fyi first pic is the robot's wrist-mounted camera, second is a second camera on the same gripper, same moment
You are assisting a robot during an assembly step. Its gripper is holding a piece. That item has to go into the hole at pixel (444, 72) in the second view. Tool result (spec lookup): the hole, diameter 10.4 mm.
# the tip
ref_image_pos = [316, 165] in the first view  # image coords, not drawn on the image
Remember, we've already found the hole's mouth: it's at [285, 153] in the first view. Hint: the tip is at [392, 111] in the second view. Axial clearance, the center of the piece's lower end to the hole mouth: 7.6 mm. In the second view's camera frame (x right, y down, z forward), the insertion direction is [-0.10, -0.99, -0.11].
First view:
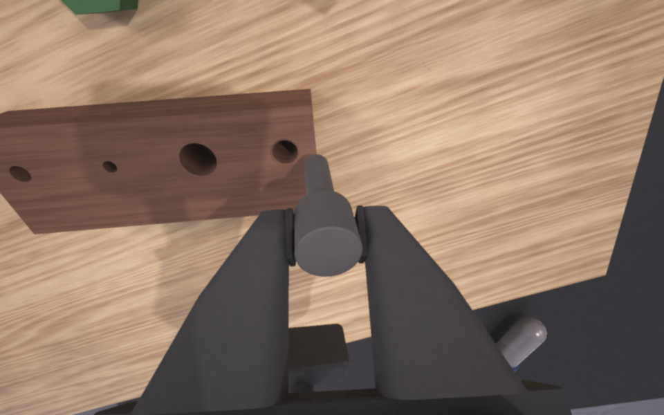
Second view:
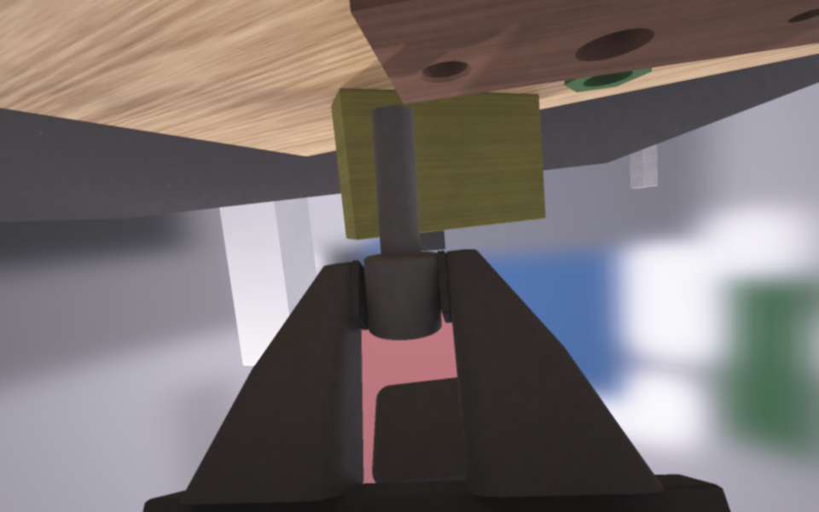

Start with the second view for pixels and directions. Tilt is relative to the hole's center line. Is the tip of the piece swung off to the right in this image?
Yes.
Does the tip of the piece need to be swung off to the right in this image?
No.
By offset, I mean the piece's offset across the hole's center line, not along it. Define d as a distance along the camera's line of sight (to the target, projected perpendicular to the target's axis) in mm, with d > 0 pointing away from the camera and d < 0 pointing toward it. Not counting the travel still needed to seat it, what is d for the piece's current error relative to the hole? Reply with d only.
-1.6
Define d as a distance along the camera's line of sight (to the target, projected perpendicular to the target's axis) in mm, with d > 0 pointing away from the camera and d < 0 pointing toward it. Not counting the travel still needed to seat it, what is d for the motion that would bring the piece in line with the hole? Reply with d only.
1.6
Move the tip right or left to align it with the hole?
right
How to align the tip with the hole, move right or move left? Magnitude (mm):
12.6 mm right
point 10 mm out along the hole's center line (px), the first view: [283, 164]
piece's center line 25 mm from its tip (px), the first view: [321, 200]
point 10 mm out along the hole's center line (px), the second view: [448, 118]
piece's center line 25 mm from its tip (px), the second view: [398, 222]
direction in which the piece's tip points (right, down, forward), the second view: [-0.06, -0.99, -0.11]
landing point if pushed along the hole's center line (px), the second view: [388, 76]
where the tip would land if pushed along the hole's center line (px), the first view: [315, 157]
